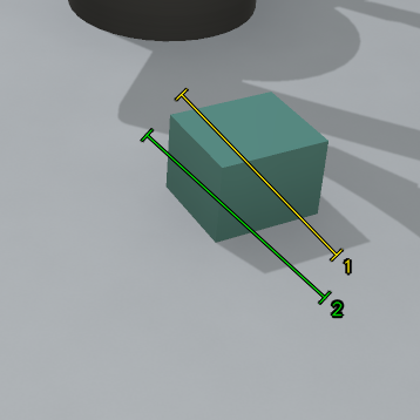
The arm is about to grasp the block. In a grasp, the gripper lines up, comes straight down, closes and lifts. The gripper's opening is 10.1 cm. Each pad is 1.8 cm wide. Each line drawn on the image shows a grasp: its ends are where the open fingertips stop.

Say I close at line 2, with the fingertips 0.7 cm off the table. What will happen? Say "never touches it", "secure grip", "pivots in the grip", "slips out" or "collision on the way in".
secure grip
